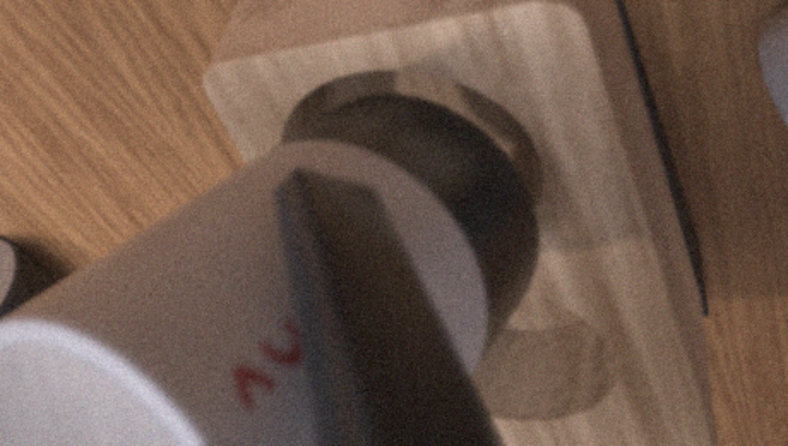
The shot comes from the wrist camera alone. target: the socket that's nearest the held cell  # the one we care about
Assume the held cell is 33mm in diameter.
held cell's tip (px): [407, 216]
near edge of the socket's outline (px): [423, 72]
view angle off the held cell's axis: 34 degrees
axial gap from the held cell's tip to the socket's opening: 10.4 mm
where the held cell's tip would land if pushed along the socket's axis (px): [418, 158]
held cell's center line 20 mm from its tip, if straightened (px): [382, 349]
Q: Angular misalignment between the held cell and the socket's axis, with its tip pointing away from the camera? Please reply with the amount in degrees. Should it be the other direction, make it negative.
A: +20
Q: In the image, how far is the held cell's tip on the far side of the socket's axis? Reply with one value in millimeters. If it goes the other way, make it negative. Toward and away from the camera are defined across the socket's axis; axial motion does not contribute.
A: -2.4
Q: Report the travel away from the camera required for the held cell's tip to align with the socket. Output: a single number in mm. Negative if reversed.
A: +2.4
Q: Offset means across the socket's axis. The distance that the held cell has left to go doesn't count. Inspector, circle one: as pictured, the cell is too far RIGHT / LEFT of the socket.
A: Right
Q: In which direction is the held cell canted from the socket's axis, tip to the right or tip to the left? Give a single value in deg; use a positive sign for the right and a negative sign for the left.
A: +19
